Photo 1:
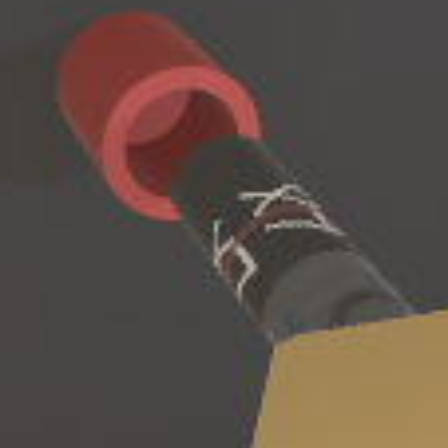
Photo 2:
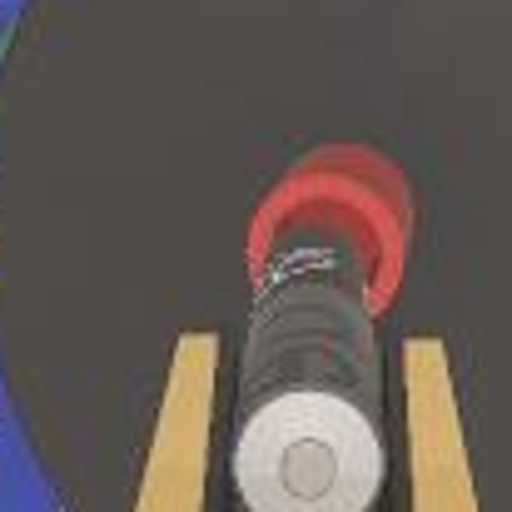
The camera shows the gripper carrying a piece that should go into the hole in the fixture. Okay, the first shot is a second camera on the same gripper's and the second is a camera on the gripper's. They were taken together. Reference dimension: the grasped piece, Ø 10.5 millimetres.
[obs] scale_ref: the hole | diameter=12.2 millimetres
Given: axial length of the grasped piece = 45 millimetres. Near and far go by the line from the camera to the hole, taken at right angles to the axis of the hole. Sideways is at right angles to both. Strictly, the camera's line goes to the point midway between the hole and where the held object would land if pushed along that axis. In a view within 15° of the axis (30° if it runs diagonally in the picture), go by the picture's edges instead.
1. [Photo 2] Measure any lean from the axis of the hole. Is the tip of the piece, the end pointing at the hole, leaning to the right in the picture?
No
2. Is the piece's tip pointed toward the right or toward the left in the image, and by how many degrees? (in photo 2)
Toward the left, 7°
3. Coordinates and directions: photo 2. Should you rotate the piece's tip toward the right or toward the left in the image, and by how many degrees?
Toward the right, 7°
